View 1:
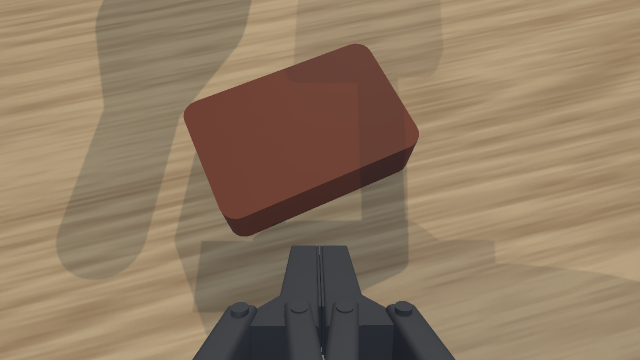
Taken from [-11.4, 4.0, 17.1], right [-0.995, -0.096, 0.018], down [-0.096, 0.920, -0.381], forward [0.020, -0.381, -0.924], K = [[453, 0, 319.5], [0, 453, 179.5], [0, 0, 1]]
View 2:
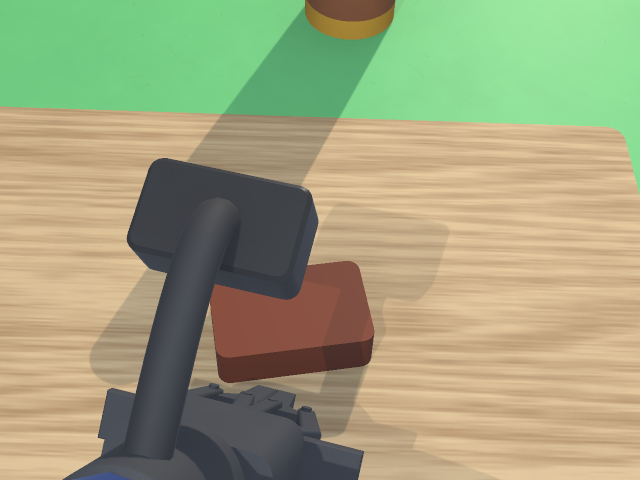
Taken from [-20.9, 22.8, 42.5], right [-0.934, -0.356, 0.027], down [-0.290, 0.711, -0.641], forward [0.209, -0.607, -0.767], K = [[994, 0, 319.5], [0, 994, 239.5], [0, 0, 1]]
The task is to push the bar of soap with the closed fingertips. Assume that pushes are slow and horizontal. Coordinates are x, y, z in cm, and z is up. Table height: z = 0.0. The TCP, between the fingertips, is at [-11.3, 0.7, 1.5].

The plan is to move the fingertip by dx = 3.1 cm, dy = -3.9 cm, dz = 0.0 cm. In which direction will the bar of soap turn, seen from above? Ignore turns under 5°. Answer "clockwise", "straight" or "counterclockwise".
clockwise

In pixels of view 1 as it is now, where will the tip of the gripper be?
[248, 155]

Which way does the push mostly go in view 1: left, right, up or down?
up

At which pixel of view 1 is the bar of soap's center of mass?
[301, 138]
